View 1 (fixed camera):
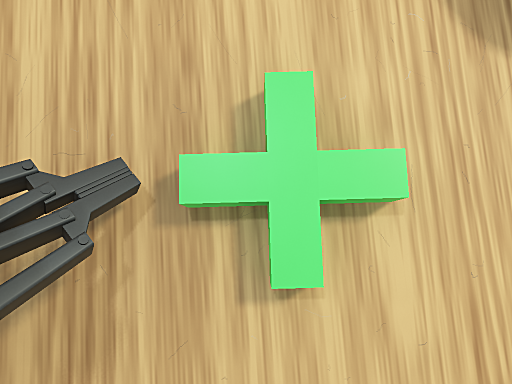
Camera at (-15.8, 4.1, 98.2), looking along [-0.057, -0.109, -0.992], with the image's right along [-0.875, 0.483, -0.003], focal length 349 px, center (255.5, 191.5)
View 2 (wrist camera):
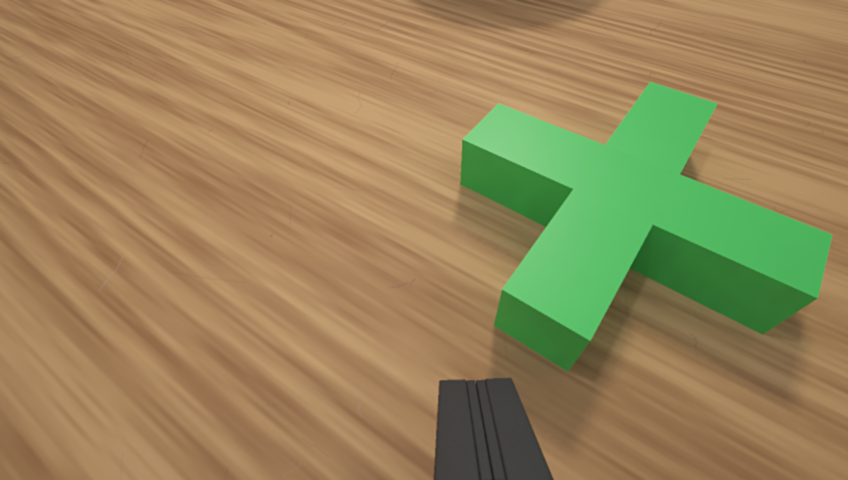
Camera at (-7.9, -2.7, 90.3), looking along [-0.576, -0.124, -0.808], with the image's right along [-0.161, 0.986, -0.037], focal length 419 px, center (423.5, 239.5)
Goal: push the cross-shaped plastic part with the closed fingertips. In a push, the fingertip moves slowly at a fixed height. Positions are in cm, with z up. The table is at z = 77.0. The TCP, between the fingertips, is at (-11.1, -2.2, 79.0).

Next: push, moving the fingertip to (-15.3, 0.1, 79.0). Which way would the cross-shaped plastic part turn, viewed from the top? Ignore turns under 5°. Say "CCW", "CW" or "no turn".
no turn
